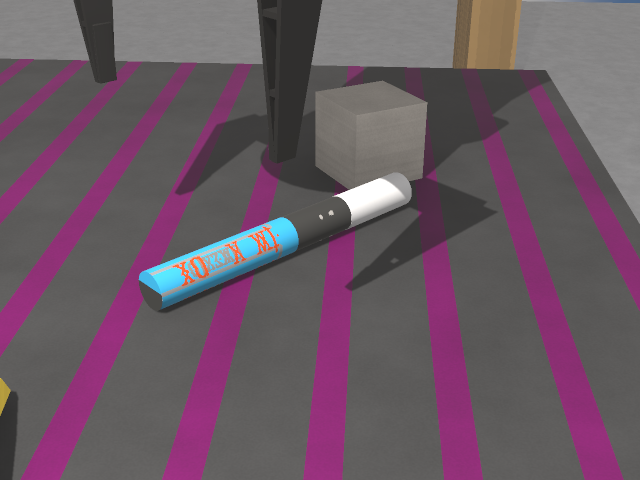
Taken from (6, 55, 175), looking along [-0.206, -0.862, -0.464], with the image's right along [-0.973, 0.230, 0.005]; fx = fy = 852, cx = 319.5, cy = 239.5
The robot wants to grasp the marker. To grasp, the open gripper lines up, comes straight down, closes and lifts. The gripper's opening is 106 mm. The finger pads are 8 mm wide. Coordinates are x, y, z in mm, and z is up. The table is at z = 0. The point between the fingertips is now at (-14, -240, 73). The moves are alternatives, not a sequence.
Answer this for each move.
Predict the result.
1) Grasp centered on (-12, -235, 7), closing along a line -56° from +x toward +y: It's held firmly, and lifts cleanly.
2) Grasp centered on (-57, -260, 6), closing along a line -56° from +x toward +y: It's held firmly, and lifts cleanly.
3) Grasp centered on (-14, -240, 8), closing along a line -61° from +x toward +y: It's held firmly, and lifts cleanly.
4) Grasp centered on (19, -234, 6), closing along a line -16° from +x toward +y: A finger catches its edge, and pushes it aside.
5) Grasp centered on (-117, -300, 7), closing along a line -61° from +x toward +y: A finger hits the cube on the way in.
